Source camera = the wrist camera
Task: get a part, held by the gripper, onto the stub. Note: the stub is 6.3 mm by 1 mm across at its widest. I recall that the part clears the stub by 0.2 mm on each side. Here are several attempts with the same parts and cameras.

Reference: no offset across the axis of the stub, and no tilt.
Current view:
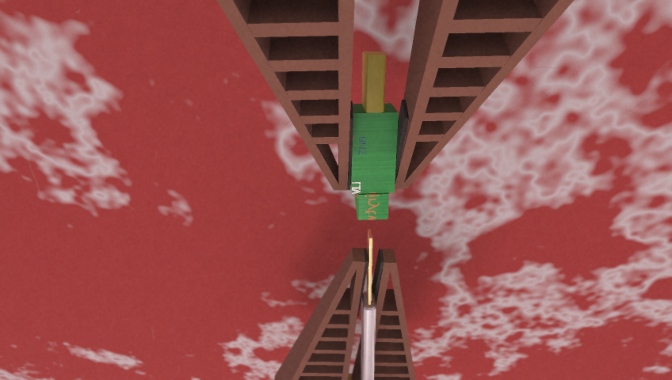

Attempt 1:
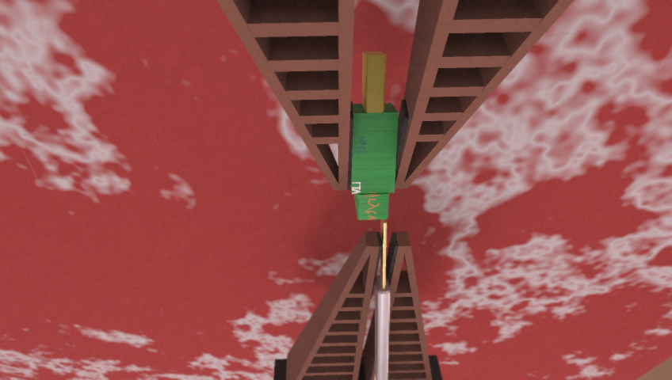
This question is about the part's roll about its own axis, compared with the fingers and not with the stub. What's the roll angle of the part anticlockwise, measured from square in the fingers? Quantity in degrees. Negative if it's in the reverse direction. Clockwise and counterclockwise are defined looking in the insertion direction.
0

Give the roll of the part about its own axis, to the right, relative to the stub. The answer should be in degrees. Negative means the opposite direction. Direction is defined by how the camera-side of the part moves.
-1

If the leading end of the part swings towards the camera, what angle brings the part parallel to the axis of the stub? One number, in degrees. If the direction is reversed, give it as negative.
-5

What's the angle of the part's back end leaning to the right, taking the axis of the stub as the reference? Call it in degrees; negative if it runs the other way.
1
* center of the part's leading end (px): [370, 209]
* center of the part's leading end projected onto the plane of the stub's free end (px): [370, 215]
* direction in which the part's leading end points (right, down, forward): [0.02, 0.91, 0.42]

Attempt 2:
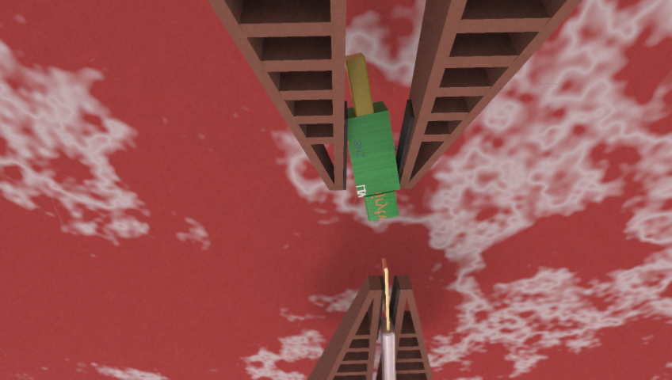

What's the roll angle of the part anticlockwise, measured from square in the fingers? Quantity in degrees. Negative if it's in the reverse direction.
0

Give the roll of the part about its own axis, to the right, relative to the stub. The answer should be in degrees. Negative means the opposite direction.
0

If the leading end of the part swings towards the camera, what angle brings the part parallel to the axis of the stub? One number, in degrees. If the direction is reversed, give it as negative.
1

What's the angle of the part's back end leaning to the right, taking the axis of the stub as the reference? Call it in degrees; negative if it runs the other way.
-7
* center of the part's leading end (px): [381, 208]
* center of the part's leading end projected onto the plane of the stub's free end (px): [382, 260]
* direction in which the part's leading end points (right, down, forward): [0.20, 0.88, 0.42]

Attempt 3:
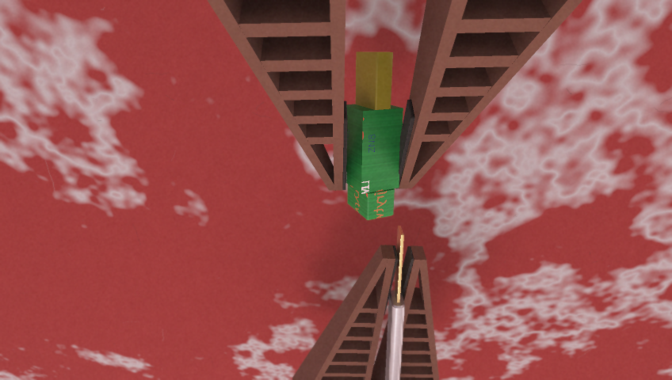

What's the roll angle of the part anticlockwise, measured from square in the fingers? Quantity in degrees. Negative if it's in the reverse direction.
22

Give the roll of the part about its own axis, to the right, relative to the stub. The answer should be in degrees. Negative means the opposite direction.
22

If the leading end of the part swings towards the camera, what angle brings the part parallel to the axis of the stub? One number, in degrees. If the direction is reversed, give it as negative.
-3

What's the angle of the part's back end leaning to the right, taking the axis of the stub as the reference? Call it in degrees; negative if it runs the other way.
0
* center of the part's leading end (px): [369, 209]
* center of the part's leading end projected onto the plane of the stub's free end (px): [369, 230]
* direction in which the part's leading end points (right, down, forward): [0.01, 0.93, 0.37]

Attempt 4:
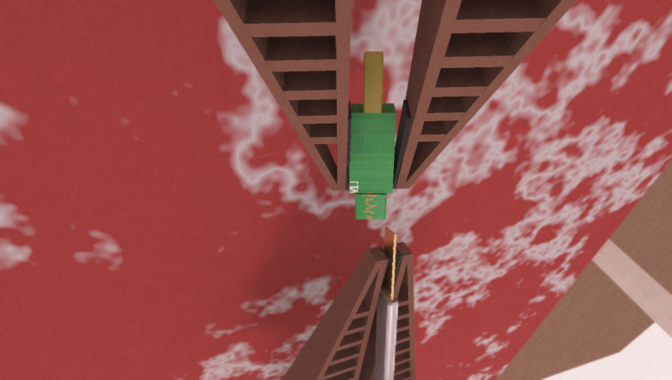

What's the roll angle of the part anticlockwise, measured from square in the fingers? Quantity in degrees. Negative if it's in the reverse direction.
-6

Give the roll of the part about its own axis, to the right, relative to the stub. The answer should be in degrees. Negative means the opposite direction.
-28

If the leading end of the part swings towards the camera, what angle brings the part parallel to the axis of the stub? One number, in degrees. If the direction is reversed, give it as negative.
0

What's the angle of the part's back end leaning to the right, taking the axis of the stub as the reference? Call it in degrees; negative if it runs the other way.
0
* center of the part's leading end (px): [370, 209]
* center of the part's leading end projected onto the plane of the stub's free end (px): [370, 235]
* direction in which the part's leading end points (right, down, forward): [0.02, 0.91, 0.42]

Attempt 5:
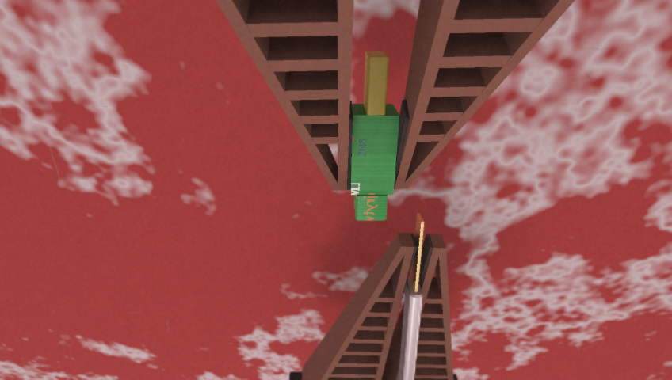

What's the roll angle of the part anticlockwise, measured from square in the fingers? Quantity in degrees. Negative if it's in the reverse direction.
-1

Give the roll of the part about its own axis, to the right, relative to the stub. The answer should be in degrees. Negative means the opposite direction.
-1

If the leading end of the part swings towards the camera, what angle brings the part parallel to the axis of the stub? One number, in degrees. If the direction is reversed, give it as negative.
2

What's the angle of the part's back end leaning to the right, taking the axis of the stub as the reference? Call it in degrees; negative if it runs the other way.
1
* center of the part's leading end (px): [369, 209]
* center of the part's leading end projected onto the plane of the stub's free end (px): [369, 214]
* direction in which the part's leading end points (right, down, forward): [0.00, 0.89, 0.46]

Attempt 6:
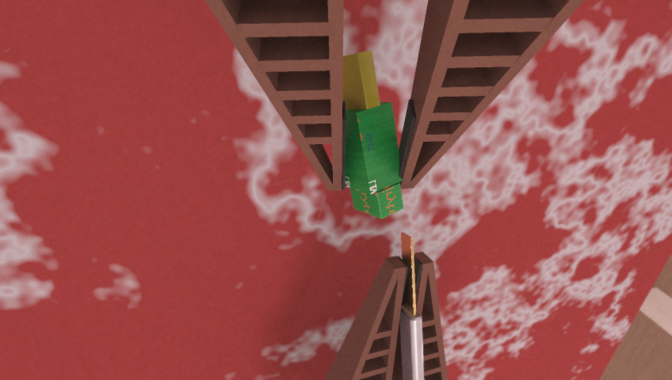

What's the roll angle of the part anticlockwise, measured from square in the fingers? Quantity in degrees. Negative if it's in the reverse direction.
32

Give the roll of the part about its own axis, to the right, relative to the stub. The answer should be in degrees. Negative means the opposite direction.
12

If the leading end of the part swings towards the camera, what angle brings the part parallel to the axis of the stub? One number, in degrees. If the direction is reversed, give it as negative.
6

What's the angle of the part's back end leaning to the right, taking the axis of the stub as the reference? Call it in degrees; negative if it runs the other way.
-6
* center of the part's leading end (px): [378, 208]
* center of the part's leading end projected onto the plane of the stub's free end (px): [380, 236]
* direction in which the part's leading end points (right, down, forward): [0.19, 0.92, 0.34]

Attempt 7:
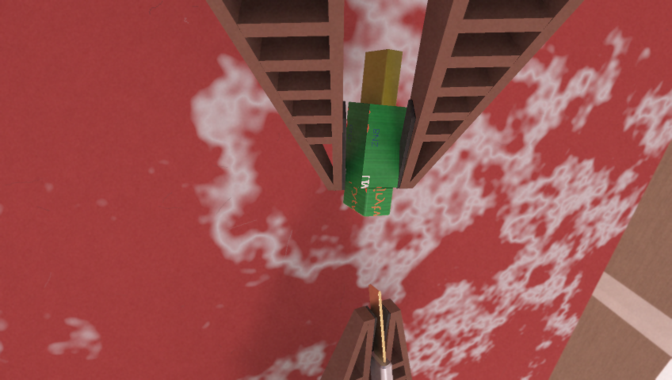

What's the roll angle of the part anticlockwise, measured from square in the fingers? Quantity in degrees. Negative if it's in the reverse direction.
25

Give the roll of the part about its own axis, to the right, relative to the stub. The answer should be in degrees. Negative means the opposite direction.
-1

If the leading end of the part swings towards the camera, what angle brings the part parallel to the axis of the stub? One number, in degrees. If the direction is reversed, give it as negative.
-2

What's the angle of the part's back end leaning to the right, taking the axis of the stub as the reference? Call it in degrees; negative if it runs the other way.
11
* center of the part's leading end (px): [365, 209]
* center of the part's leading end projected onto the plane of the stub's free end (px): [371, 285]
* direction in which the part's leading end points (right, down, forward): [-0.09, 0.96, 0.25]
